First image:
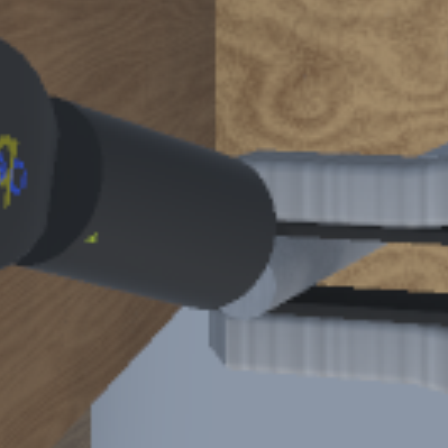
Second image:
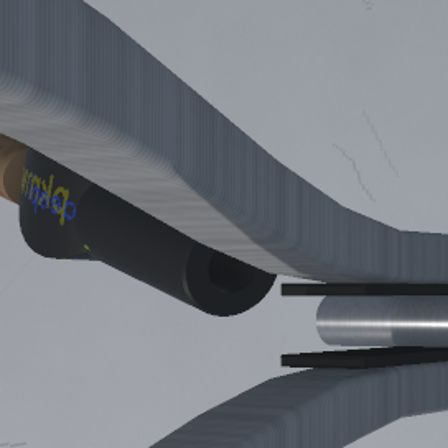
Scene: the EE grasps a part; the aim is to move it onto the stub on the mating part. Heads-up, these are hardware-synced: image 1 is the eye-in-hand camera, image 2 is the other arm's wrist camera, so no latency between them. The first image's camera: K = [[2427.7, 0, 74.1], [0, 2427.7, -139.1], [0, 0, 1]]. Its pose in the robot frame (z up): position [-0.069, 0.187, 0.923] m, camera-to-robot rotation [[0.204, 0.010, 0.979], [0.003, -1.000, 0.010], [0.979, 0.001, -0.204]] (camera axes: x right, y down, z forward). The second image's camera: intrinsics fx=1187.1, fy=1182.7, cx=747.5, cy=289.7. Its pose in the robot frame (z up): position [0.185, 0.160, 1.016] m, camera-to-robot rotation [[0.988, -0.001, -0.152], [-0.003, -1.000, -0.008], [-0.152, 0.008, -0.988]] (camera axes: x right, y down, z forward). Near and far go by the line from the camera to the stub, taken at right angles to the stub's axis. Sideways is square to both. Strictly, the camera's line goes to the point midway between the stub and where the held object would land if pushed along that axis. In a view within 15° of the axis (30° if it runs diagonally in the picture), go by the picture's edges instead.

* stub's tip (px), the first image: (242, 284)
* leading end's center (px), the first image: (211, 231)
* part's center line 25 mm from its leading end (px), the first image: (11, 173)
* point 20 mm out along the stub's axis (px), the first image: (158, 326)
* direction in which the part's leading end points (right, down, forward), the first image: [0.57, 0.27, 0.77]
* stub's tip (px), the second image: (332, 319)
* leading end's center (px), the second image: (234, 266)
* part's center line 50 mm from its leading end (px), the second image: (15, 169)
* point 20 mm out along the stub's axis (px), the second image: (183, 318)
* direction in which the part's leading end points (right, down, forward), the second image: [0.80, 0.27, -0.53]
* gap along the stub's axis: 11.8 mm
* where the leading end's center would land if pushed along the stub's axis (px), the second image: (324, 265)
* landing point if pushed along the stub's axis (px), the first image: (257, 212)
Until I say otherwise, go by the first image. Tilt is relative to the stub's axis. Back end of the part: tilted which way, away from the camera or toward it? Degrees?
Away from the camera, 7°
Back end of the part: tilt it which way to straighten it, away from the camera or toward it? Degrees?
Toward the camera, 7°
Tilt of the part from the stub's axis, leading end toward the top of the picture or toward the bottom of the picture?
down
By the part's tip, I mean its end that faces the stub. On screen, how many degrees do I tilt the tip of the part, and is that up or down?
20°, up
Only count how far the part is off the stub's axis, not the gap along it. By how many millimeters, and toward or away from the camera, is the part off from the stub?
3.7 mm toward the camera.
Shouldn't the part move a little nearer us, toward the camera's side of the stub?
No
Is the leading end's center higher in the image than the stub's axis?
yes
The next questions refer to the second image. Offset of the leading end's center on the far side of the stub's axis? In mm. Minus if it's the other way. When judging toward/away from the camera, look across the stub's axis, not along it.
-1.3
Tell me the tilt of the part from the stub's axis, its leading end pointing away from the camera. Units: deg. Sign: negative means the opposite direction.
-15
